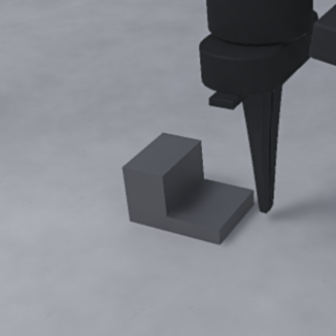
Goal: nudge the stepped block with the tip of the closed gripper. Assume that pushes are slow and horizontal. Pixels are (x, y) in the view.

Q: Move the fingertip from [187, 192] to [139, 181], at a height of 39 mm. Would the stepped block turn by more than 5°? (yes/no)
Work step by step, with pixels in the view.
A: In the view, it goes mostly left.
The center of mass is at [177, 188]. Projected to the push's height, it's at [175, 166].
The push's line passes below the center of mass.
Pushing left, below the center of mass, turns it clockwise.
Answer: yes
